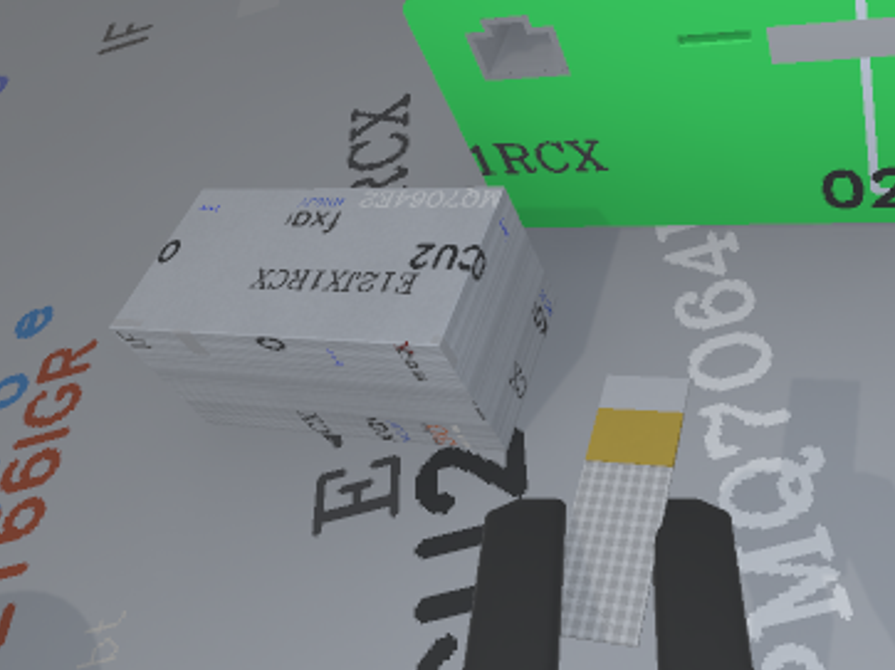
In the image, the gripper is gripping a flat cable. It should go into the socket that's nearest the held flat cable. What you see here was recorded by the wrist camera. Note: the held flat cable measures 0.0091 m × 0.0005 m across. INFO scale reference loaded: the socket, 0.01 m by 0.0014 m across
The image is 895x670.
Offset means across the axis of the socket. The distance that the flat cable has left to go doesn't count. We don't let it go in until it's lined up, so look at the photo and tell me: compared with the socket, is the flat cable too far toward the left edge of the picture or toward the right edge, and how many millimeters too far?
Toward the right edge, 1 mm
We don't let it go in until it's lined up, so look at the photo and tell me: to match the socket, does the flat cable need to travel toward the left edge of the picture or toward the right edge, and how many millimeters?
Toward the left edge, 1 mm
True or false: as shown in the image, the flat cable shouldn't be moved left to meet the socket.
False
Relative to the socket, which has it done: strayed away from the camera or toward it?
away
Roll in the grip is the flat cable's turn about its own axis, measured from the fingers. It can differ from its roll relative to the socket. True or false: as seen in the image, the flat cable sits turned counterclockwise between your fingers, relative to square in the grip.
True
